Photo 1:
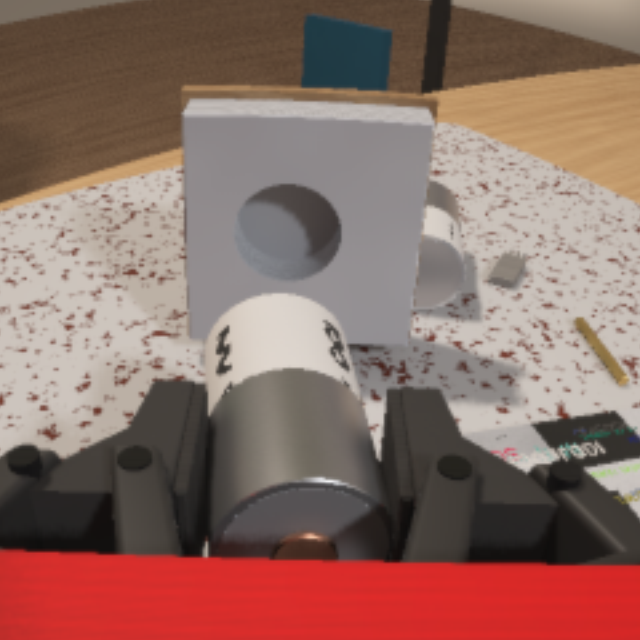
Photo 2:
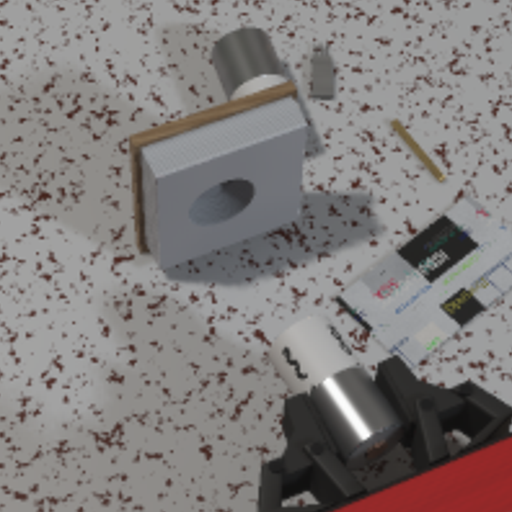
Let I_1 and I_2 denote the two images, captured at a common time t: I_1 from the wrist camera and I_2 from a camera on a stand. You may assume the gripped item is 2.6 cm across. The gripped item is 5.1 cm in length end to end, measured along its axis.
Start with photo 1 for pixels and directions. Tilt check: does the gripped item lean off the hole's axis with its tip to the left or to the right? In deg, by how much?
6 degrees left

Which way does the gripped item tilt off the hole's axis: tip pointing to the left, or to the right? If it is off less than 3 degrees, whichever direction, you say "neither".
Left

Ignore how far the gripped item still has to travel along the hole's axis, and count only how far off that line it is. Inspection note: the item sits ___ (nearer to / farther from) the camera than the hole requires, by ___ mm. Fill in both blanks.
Nearer to, 5 mm

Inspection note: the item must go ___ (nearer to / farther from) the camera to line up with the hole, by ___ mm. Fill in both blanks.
Farther from, 5 mm
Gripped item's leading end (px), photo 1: (275, 355)
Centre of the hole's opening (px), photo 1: (287, 233)
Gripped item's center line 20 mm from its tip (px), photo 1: (284, 421)
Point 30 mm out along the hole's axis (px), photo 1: (283, 288)
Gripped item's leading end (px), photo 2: (298, 337)
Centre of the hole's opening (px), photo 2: (222, 202)
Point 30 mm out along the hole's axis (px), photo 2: (255, 265)
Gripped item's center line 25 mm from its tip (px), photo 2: (336, 392)
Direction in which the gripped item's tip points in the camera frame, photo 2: [-0.52, -0.75, 0.41]
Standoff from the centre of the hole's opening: 66 mm
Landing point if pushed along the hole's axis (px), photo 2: (221, 195)
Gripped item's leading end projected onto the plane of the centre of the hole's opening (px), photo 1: (287, 214)

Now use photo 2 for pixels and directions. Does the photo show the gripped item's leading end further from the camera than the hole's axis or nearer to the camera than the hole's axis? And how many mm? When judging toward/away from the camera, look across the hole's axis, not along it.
5 mm nearer

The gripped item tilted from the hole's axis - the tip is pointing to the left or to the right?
Left

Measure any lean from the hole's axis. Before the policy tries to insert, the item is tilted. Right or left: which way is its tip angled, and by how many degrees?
Left, 6 degrees

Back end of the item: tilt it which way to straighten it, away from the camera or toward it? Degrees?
Toward the camera, 2°

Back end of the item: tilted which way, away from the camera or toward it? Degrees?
Away from the camera, 2°
